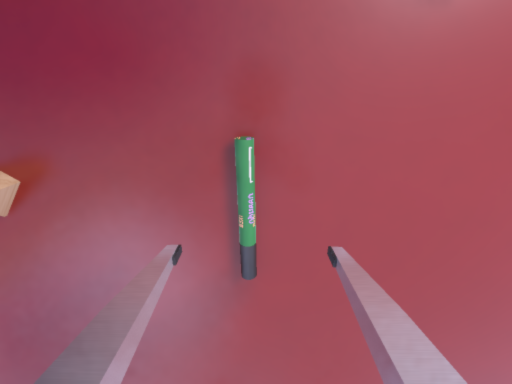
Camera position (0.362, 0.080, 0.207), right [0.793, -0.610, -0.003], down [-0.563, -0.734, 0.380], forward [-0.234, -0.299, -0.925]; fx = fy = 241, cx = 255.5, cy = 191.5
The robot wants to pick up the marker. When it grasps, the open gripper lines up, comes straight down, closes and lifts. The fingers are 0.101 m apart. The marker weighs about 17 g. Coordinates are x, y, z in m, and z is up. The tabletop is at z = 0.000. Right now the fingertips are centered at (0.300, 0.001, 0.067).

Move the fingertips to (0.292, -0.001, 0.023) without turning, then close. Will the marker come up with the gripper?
No.

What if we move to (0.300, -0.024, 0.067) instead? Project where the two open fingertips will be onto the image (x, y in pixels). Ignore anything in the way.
(206, 270) and (345, 272)

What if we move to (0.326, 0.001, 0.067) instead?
(209, 228) and (360, 230)

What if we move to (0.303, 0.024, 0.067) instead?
(161, 223) and (313, 225)

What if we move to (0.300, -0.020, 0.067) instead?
(202, 267) and (342, 269)
